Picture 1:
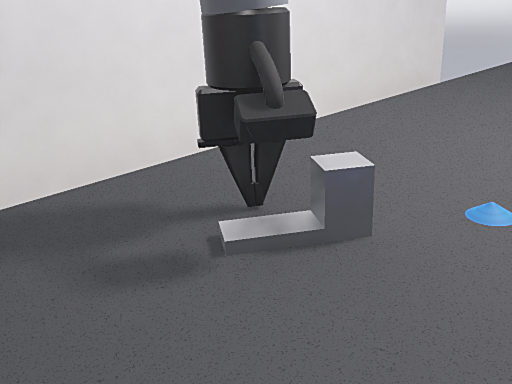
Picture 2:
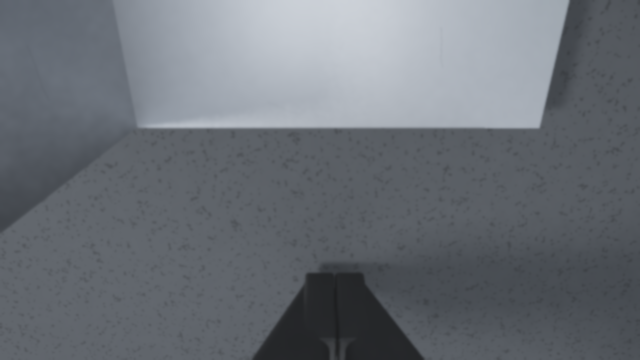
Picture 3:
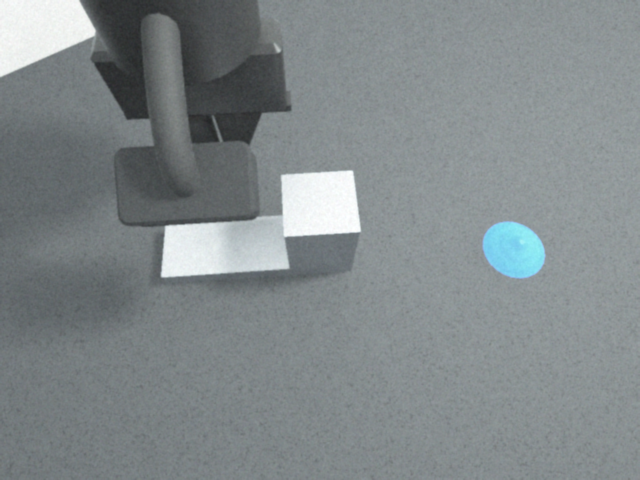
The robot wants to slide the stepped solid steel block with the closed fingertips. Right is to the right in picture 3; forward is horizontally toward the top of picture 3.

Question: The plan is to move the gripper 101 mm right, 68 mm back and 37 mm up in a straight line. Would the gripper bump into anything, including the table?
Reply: Yes
